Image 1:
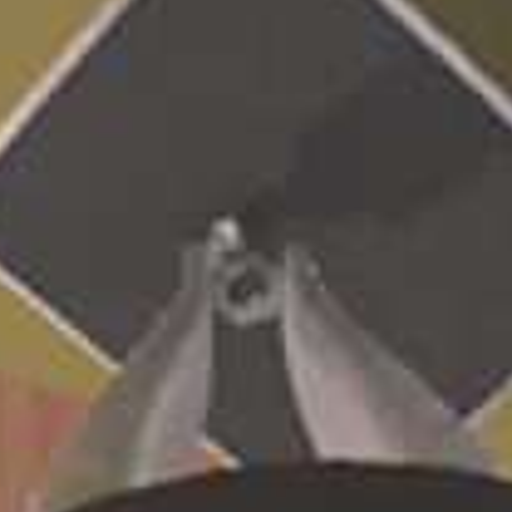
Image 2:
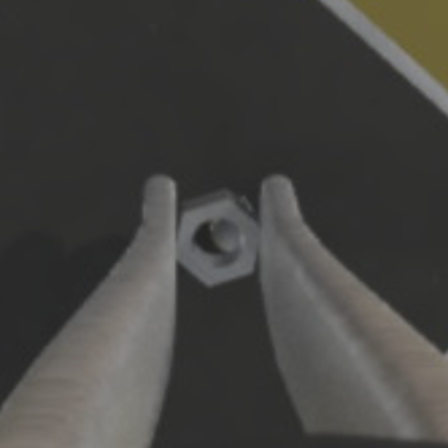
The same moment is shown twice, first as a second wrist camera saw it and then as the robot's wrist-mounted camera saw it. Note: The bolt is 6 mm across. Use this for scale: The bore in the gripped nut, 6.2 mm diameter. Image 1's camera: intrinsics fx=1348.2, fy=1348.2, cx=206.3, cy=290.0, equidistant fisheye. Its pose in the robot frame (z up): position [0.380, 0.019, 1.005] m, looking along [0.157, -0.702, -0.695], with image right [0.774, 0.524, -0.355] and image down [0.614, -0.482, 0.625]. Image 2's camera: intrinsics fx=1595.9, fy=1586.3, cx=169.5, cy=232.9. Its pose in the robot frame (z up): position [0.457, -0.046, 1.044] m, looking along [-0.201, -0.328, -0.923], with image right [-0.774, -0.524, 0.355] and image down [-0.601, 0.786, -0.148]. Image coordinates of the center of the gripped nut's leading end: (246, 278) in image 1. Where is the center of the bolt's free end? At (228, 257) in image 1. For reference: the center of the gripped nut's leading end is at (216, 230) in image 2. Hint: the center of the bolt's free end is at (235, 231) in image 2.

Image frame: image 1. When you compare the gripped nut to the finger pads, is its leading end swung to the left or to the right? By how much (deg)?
Unclear from this view: probably between 8.0° left and 25.0° right. A closer look or another angle would help.
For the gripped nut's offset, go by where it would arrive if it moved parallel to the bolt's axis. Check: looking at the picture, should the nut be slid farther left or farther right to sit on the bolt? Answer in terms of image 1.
Farther left
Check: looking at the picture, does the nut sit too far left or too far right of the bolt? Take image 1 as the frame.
Too far right
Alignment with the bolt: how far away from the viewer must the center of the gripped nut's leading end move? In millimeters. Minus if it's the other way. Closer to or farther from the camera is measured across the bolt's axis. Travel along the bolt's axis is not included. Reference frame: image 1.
-1
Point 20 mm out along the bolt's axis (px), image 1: (224, 303)
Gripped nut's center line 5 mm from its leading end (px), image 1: (247, 288)
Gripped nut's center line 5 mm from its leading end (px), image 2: (217, 242)
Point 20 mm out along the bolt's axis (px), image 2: (249, 272)
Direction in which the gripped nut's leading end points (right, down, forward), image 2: [0.00, -0.28, 0.96]
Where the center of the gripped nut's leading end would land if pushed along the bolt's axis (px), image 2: (213, 220)
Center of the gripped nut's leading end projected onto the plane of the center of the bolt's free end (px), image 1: (247, 266)
